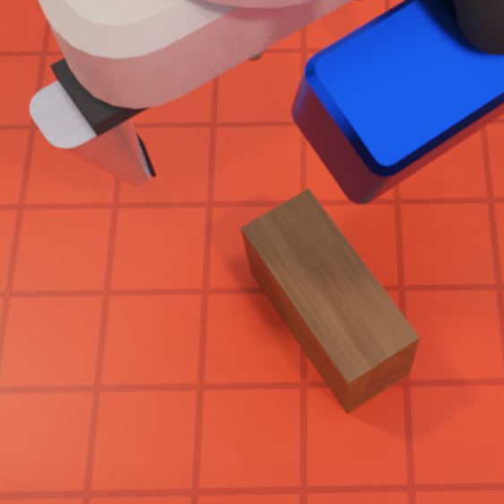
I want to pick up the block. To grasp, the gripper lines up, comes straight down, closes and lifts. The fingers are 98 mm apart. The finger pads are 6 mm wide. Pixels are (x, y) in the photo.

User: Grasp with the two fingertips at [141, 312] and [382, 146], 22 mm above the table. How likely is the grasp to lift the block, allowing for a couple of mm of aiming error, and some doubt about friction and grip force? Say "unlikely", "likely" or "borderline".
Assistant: borderline
